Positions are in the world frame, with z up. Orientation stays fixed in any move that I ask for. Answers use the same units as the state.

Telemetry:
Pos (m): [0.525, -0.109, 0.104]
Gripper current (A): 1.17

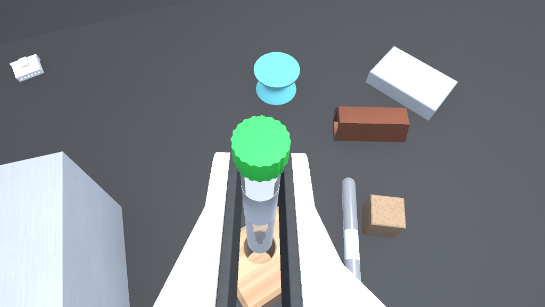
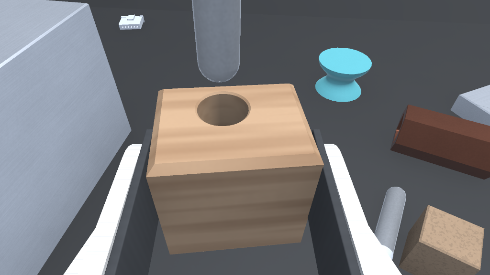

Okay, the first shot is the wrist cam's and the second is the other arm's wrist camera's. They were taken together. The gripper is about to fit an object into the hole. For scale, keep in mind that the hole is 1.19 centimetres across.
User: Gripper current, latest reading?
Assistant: 1.17 A
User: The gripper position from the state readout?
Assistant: [0.525, -0.109, 0.104]
